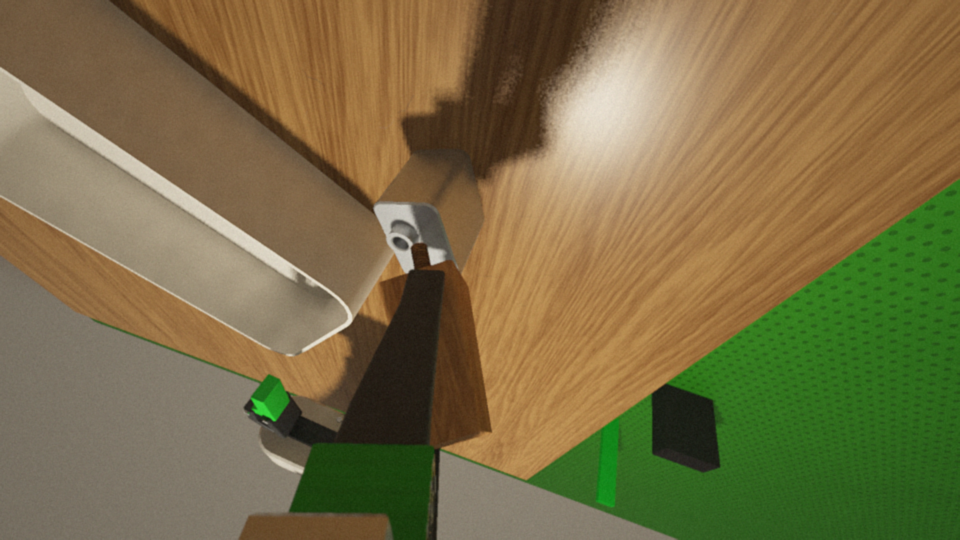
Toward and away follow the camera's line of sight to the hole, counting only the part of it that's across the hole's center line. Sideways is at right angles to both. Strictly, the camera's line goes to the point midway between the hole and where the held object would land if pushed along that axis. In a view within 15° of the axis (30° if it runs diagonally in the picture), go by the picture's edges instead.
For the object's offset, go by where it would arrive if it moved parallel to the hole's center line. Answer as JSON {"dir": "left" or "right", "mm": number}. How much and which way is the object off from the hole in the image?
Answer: {"dir": "right", "mm": 7.9}

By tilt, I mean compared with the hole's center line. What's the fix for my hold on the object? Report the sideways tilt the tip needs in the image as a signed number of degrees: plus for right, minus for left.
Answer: 33°

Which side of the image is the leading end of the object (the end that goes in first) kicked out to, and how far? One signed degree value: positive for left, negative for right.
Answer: 33°

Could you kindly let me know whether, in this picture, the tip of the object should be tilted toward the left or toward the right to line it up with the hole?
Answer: The tip should be tilted toward the right.

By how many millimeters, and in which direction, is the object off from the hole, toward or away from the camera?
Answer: 10.3 mm toward the camera

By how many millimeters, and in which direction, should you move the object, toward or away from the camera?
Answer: 10.3 mm away from the camera

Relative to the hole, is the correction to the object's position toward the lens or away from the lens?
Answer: Away from the lens
